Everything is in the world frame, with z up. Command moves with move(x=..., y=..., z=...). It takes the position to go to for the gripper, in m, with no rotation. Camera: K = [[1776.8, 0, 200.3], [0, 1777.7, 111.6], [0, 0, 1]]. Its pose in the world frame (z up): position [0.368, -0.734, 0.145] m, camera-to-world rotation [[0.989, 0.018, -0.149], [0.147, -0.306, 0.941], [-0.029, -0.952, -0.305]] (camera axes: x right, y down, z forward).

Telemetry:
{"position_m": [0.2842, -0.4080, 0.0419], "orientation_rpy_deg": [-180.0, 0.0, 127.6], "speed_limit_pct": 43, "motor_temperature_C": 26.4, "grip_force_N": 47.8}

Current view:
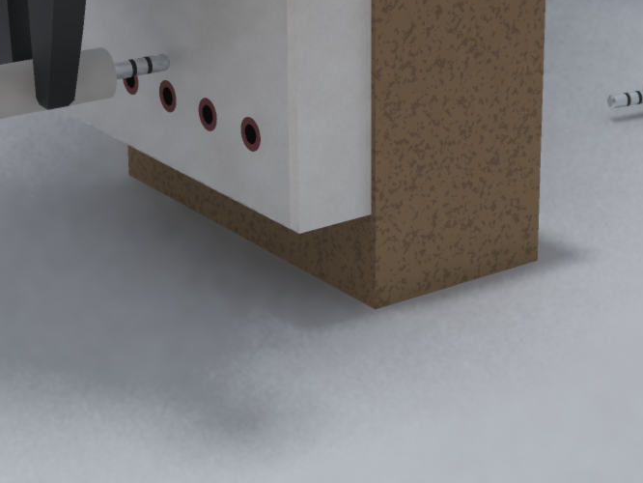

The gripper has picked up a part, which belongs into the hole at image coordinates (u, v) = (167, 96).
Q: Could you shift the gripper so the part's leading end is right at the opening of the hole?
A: move(x=0.2837, y=-0.4052, z=0.0336)
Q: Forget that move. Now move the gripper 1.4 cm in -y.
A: move(x=0.2842, y=-0.4220, z=0.0419)
